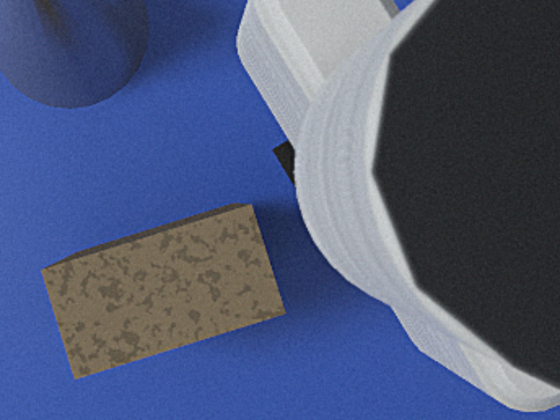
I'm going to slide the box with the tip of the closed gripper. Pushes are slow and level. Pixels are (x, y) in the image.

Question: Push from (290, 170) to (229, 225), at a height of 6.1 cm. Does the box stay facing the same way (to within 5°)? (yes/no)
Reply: yes
